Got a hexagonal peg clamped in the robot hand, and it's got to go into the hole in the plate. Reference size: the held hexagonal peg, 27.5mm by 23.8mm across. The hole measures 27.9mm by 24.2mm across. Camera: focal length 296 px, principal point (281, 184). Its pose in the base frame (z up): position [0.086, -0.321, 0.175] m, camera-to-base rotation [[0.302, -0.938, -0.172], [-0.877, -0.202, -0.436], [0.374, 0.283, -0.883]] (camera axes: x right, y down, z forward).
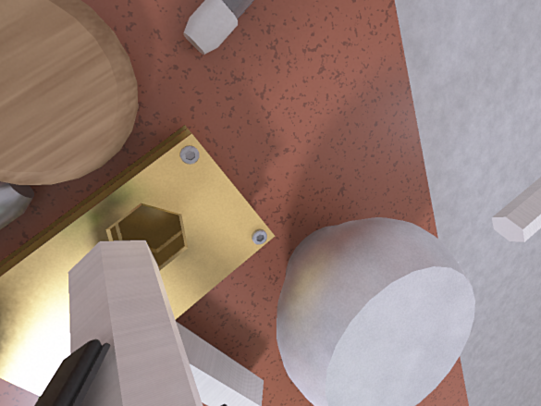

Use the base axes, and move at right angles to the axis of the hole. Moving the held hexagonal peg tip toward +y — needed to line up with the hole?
No
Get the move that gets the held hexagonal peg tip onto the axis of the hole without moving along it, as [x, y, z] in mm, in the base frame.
[7.7, -8.9, 0.0]
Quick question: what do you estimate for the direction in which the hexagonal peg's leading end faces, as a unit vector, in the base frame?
[0.20, 0.25, -0.95]
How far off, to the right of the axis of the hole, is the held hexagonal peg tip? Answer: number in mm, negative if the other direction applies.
-9.5
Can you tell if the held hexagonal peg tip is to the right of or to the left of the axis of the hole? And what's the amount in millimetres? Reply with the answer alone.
Left, 9.5 mm
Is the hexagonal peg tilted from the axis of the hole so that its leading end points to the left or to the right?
Left
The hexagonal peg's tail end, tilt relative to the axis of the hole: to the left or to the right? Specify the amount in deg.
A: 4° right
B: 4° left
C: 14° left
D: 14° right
D
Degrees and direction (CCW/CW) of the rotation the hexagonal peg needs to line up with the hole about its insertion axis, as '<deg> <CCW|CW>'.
8 CW
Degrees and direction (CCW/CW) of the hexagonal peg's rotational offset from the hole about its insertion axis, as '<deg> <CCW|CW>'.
8 CCW
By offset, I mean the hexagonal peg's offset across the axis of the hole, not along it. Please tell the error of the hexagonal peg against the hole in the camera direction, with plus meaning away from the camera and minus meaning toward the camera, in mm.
+6.9 mm
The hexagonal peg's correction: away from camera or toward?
Toward the camera.
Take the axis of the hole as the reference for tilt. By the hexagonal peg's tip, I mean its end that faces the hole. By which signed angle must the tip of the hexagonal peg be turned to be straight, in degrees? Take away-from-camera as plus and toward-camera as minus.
+13°
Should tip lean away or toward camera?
away
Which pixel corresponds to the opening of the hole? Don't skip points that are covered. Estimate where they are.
(149, 239)
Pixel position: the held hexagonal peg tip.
(116, 267)
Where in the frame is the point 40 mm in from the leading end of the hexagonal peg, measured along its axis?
(136, 378)
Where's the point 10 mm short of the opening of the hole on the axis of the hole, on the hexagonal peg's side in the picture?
(148, 252)
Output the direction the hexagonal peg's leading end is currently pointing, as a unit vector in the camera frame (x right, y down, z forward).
[-0.51, -0.51, 0.69]
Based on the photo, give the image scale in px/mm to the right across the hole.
2.8
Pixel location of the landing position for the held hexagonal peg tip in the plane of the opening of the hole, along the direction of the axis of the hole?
(119, 255)
